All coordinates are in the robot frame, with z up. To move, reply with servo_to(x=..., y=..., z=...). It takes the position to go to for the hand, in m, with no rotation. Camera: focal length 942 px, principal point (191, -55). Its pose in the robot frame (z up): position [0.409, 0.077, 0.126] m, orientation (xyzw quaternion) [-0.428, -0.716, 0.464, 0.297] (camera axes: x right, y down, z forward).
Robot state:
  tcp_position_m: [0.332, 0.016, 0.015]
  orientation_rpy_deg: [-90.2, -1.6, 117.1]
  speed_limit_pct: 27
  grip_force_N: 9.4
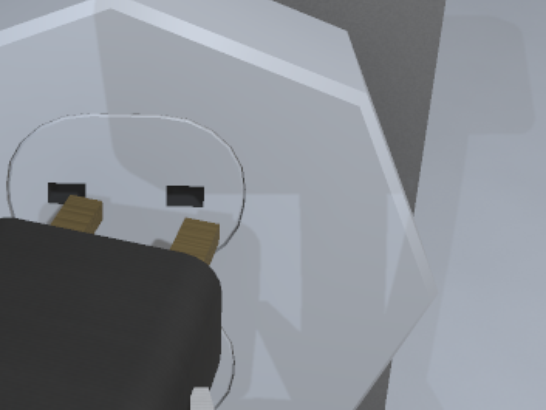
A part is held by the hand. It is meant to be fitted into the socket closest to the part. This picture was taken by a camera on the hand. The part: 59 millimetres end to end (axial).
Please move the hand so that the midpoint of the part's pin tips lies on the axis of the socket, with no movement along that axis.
servo_to(x=0.334, y=0.013, z=0.015)
